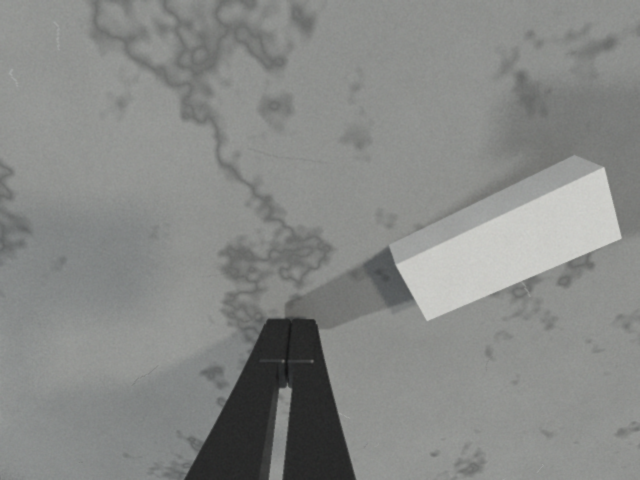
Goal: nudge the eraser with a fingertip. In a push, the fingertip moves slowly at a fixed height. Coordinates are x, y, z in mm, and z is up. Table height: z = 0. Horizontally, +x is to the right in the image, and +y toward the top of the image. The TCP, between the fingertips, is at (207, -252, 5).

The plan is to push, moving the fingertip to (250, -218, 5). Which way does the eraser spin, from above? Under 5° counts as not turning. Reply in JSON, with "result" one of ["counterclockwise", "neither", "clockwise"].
{"result": "clockwise"}
